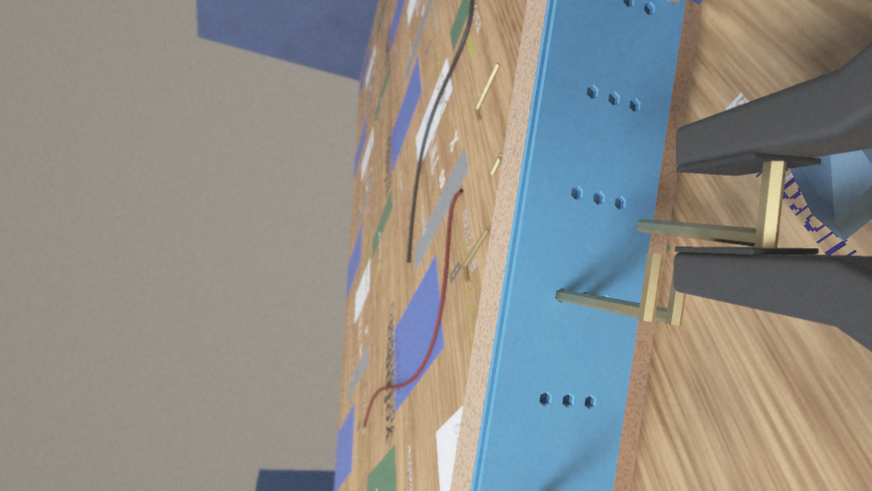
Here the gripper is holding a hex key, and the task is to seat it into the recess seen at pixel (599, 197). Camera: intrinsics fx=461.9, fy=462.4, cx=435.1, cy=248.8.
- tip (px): (641, 225)
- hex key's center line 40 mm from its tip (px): (772, 239)
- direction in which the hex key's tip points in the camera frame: [-0.15, -0.11, 0.98]
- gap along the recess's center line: 20.2 mm
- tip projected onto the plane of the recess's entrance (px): (593, 227)
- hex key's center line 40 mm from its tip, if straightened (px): (802, 218)
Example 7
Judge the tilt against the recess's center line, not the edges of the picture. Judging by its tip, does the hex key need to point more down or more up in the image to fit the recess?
down
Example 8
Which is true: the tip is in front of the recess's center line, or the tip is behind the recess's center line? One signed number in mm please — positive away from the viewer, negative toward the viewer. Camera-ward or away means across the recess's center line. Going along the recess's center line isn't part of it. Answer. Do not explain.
-2.8
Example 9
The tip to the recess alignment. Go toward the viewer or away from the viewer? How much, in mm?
away, 2.8 mm
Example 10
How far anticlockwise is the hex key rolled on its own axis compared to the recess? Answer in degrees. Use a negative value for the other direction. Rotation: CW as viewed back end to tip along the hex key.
9
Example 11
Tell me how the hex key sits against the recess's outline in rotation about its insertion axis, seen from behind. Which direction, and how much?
Counterclockwise, 9 degrees
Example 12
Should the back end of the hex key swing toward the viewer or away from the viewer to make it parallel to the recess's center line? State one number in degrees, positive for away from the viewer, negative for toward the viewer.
9
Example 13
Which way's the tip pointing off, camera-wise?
Away from the camera.
